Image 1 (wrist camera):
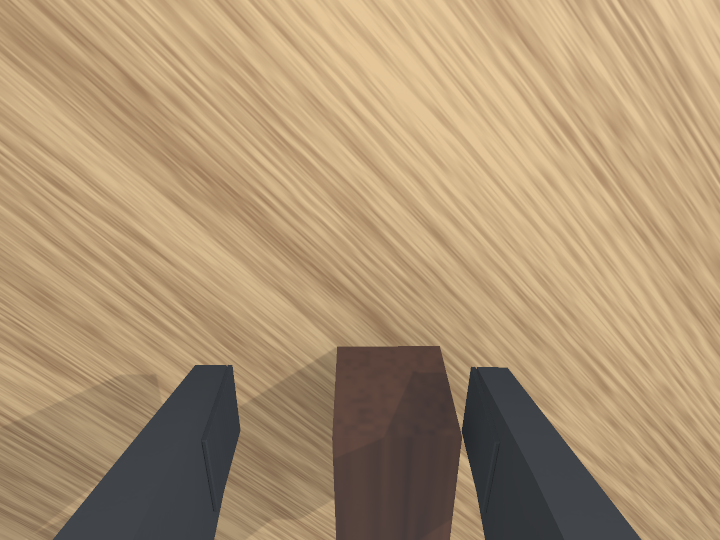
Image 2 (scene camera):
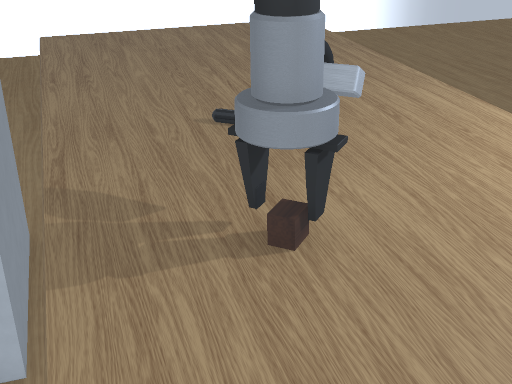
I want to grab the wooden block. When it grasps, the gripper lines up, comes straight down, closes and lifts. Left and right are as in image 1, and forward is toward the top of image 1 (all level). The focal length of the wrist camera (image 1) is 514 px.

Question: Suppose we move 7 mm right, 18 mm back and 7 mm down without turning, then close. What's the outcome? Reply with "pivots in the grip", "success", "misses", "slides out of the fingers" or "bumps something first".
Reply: success

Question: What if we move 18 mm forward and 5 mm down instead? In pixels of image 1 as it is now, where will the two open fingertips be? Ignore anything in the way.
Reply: [232, 308] and [469, 310]
